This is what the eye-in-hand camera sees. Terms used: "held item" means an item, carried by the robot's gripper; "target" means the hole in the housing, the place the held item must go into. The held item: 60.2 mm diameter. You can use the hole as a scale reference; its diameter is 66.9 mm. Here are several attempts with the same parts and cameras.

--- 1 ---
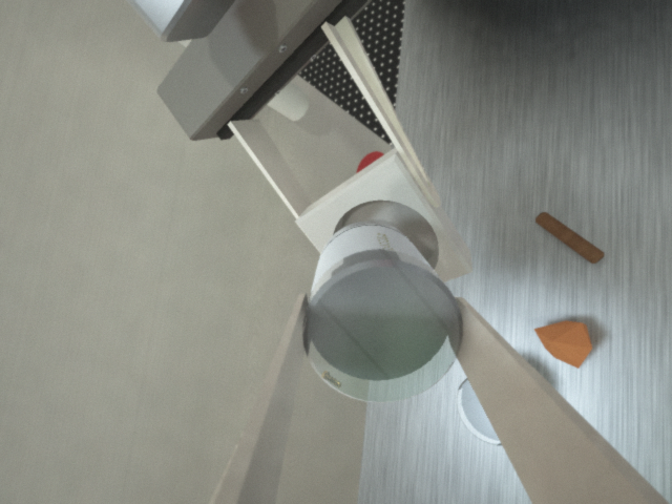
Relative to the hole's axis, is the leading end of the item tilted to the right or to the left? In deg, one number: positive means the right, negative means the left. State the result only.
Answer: -10
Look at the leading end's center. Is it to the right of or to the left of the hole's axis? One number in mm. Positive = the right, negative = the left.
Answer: -4.9
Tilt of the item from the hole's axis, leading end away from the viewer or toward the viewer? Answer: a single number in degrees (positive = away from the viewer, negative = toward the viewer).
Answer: +19
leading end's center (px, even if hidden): (368, 269)
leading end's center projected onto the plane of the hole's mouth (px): (372, 256)

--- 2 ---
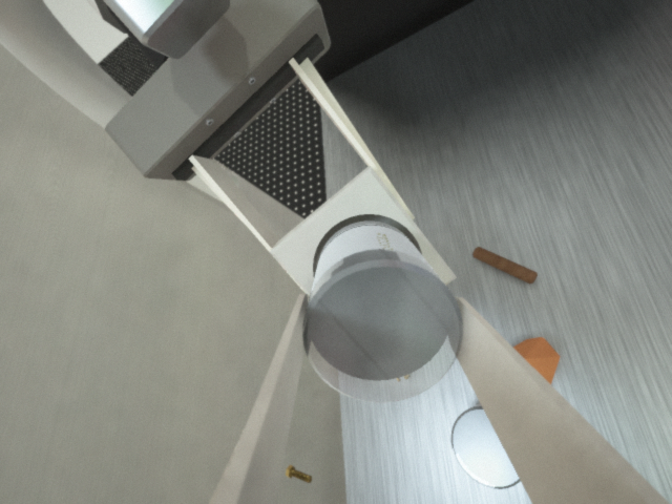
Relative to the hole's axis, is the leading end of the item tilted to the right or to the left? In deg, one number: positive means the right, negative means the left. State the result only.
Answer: 0
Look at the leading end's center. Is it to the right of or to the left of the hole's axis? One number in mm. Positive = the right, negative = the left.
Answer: 0.0
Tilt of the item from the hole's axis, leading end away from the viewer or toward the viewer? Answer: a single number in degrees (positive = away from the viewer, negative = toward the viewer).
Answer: 0
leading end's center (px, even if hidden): (368, 269)
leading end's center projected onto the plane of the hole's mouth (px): (367, 268)

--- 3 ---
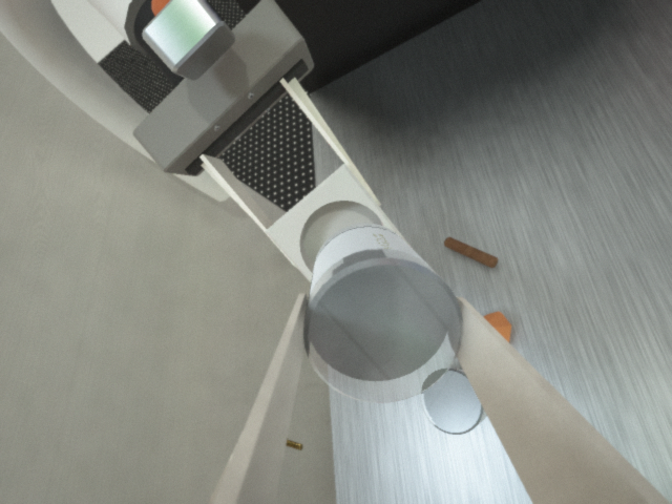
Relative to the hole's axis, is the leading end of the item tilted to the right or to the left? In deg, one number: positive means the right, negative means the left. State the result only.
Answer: -1
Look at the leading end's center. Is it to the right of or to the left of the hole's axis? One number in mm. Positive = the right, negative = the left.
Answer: +11.3
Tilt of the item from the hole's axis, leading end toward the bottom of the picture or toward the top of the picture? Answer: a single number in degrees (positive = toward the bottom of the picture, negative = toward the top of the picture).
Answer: +1
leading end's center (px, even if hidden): (363, 271)
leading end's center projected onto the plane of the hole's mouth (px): (358, 249)

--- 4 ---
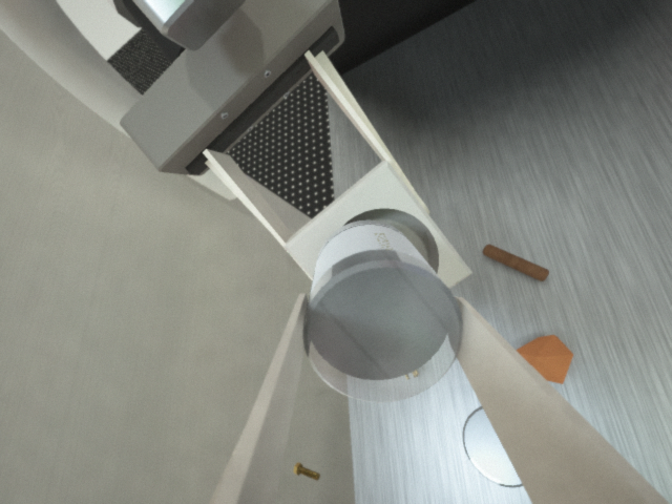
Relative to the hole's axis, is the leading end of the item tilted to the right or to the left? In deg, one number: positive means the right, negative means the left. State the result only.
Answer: -1
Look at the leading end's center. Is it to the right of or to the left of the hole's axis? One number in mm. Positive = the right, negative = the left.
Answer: -10.2
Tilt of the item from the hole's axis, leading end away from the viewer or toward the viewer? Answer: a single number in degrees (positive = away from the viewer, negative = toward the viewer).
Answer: -1
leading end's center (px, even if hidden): (366, 268)
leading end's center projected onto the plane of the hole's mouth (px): (366, 268)
